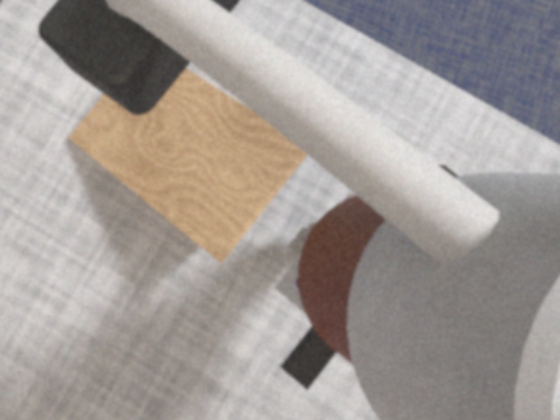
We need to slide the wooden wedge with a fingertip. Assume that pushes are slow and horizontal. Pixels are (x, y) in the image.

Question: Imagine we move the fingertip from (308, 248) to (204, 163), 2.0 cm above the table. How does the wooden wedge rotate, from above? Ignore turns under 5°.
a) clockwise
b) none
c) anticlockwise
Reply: b

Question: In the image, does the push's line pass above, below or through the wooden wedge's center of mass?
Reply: Through it

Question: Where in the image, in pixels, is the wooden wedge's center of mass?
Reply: (198, 160)
